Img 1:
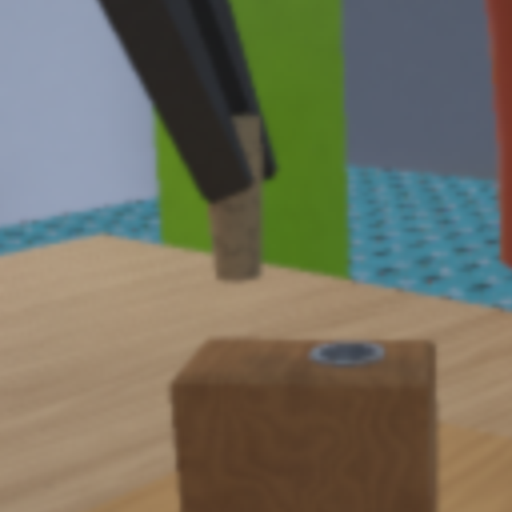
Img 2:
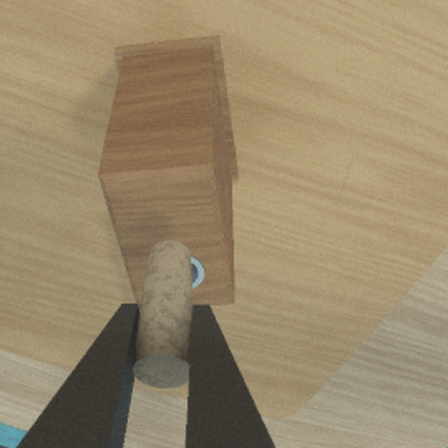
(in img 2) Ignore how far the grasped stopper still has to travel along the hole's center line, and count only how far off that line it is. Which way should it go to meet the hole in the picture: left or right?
Right

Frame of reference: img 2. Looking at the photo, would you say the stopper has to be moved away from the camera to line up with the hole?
Yes

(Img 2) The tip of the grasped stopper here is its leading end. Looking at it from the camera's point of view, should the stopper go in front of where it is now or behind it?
behind
